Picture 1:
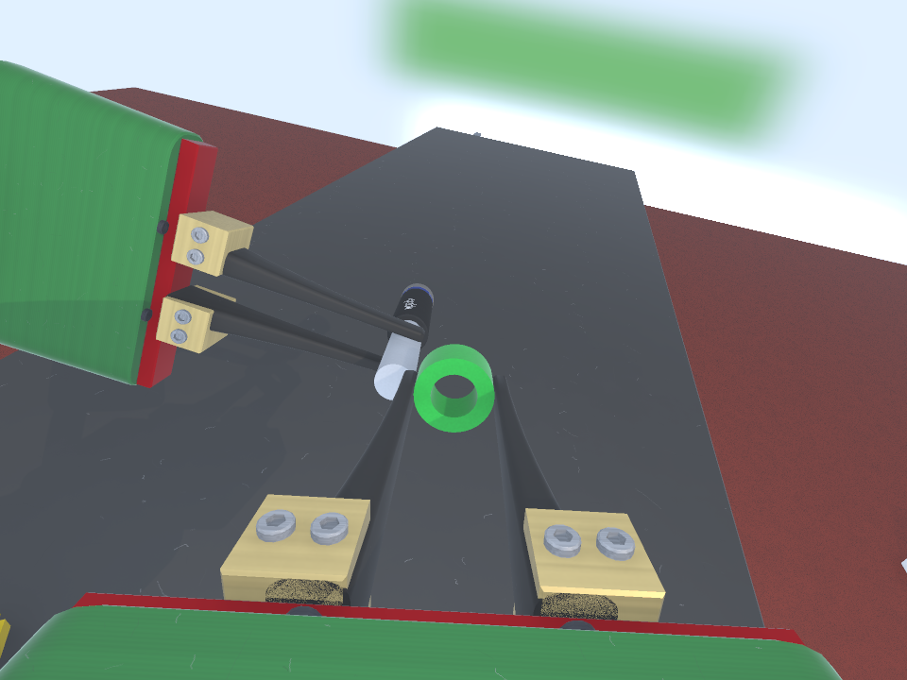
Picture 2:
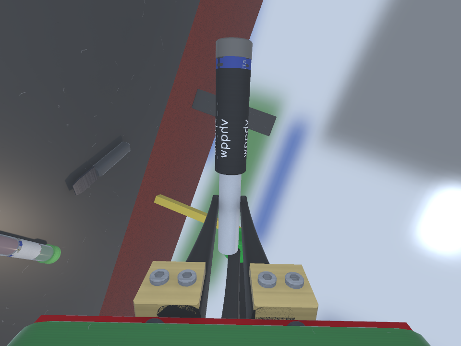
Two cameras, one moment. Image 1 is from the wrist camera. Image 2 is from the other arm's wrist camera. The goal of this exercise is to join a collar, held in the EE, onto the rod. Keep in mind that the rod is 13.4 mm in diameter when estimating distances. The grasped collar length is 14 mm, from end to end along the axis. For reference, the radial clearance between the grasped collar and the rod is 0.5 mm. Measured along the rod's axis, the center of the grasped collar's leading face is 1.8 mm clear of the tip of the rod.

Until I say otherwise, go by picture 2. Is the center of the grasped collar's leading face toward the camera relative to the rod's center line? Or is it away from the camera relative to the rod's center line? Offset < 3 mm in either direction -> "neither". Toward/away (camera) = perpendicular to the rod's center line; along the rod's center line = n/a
away
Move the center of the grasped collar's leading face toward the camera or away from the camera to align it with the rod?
toward
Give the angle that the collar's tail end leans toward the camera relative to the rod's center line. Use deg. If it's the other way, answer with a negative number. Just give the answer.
2
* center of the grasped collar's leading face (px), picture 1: (455, 379)
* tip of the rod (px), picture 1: (393, 382)
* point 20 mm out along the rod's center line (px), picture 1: (386, 409)
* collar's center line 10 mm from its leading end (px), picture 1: (454, 391)
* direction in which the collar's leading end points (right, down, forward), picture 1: [0.01, -0.32, 0.95]
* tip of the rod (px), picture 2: (228, 248)
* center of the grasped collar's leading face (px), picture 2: (240, 236)
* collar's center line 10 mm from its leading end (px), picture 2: (240, 247)
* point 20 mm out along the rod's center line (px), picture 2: (227, 273)
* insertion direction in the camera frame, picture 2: [0.03, -0.95, -0.30]
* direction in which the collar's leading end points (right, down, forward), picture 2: [0.04, -0.96, -0.27]
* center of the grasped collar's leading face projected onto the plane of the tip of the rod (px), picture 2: (240, 234)
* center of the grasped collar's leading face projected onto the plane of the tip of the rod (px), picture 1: (454, 376)
